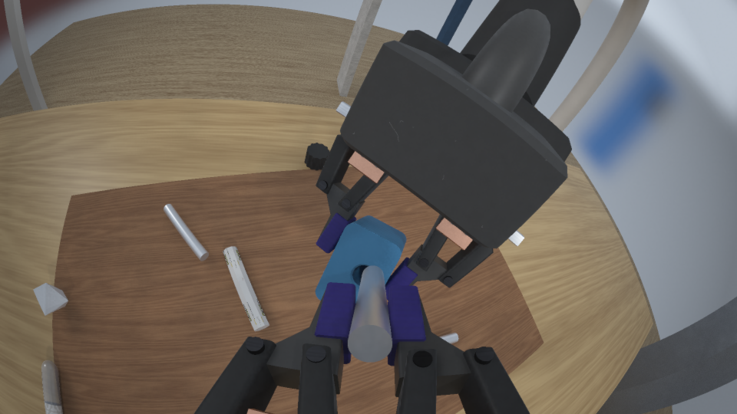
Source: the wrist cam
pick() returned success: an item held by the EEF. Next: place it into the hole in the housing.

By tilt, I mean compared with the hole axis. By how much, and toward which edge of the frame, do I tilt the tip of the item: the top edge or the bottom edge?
6° toward the top edge

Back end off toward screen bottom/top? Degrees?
Toward screen top, 6°

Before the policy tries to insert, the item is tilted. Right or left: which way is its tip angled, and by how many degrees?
Left, 11 degrees

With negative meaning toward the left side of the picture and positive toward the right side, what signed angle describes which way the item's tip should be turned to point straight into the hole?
+11°

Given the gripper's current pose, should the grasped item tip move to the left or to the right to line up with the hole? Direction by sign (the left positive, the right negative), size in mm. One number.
+5.0

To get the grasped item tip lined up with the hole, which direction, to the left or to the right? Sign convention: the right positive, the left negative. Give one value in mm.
-5.0

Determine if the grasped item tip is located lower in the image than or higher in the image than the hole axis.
Higher
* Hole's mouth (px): (363, 276)
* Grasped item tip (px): (372, 275)
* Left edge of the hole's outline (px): (352, 276)
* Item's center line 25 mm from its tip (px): (372, 291)
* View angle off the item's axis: 14 degrees
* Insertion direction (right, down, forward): [0.20, -0.06, 0.98]
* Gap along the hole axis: 1.2 mm
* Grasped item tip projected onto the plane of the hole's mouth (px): (373, 275)
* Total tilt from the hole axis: 12 degrees
